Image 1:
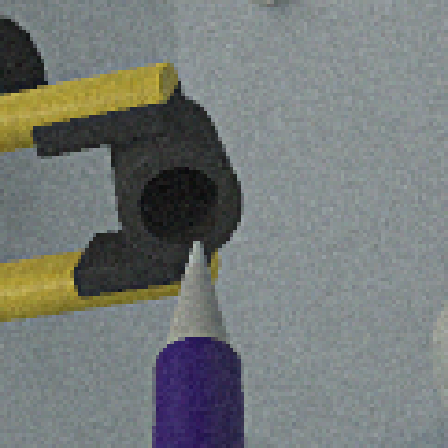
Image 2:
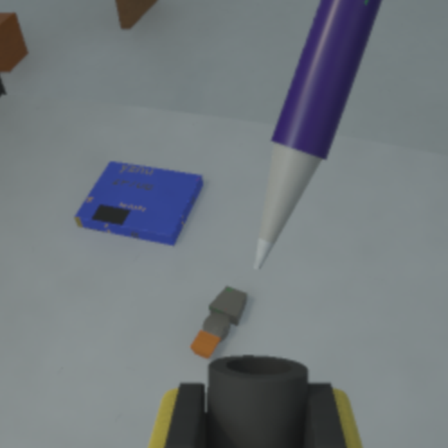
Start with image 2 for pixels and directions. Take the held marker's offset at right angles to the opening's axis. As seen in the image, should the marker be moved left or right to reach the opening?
Right
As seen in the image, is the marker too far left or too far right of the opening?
Too far left
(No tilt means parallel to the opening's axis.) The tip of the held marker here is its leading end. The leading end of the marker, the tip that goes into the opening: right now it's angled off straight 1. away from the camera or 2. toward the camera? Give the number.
1
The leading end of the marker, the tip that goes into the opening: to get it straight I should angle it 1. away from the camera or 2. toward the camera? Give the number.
2
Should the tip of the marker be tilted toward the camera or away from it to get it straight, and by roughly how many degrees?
Toward the camera, 9°
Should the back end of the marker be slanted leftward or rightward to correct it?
It should be slanted leftward.
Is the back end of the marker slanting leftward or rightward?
It slants rightward.
